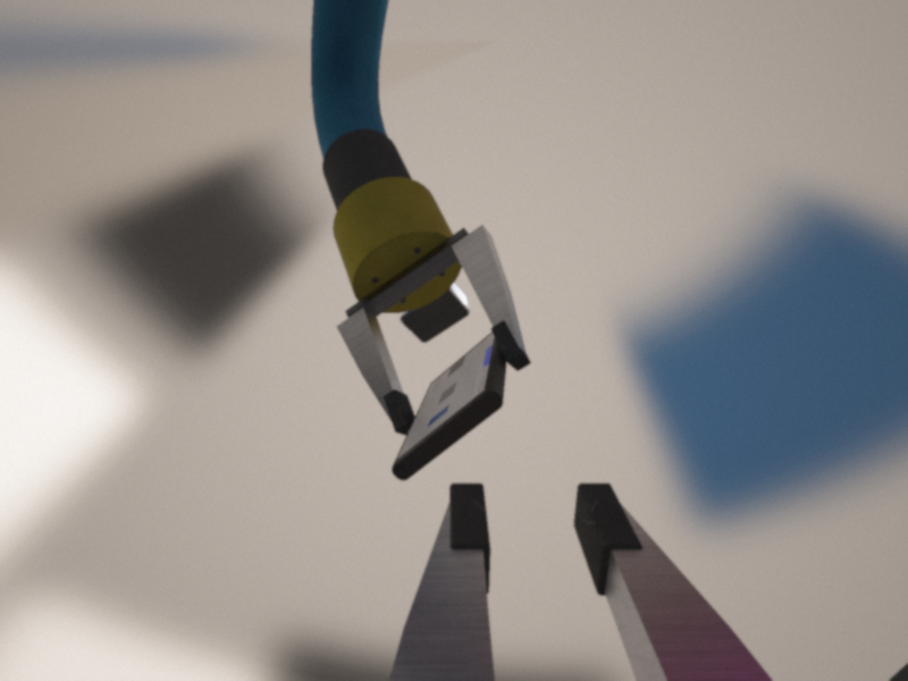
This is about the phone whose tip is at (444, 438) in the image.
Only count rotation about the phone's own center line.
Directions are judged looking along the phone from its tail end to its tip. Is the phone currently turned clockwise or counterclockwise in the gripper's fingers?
Clockwise

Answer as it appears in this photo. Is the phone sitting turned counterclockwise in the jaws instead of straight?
Yes

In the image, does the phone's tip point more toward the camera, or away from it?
Toward

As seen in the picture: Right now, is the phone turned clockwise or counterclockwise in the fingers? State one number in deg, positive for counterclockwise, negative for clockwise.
8

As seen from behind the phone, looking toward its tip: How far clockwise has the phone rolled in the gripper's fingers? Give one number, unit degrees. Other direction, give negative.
8
